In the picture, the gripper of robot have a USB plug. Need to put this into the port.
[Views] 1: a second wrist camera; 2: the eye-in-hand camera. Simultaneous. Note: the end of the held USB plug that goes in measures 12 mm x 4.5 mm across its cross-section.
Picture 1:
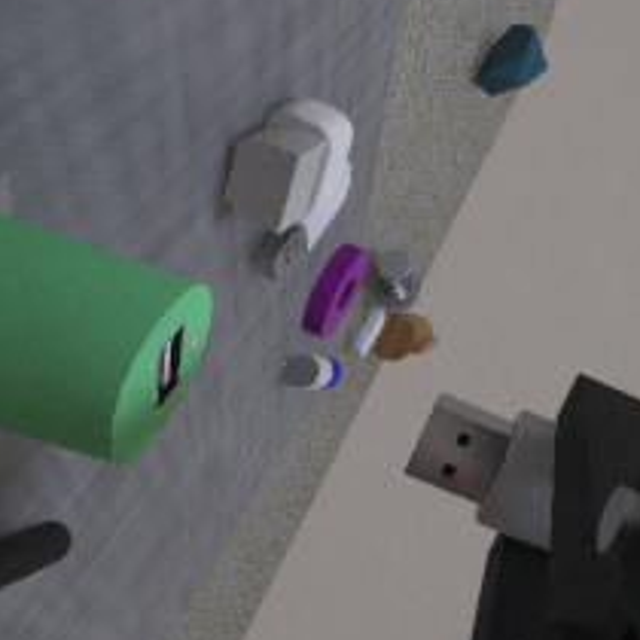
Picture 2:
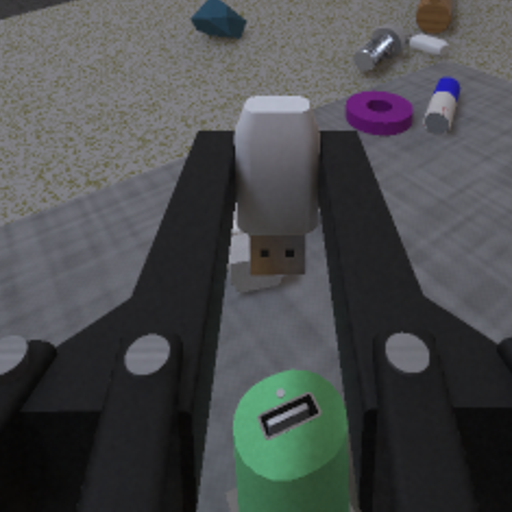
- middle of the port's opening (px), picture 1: [169, 369]
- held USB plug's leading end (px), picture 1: [422, 432]
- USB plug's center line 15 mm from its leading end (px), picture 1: [517, 471]
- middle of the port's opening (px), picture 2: [289, 414]
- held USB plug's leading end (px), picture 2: [277, 267]
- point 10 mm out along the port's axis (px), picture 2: [287, 376]
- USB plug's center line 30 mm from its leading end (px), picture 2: [277, 143]
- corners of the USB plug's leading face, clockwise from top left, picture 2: [250, 260], [304, 259], [305, 275], [249, 276]
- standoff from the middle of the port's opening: 34.3 mm
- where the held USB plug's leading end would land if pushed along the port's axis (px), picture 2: [284, 401]
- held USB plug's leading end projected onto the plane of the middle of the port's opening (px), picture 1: [183, 352]

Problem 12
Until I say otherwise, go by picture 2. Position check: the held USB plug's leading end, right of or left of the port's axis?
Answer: left

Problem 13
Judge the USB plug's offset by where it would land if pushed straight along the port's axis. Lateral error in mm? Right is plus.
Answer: -1.0 mm

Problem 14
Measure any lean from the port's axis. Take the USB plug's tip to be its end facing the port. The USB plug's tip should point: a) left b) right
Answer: b

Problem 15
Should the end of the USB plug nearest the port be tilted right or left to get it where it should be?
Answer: right

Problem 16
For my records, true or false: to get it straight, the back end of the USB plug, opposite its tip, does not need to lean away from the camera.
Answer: False

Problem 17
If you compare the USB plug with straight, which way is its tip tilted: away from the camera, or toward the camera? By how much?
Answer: Away from the camera, 3 degrees

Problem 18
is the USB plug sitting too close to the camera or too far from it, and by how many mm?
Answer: too far from the camera, 3.2 mm

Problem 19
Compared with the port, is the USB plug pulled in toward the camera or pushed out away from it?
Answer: Pushed out

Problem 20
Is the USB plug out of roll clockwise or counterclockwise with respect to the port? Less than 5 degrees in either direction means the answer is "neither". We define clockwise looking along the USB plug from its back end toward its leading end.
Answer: clockwise

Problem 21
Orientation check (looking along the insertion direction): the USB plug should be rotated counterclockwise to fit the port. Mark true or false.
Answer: True

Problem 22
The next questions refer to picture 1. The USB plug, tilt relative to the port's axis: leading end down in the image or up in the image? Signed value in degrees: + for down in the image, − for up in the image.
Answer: -4

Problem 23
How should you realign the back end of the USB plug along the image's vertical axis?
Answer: Tilt it up
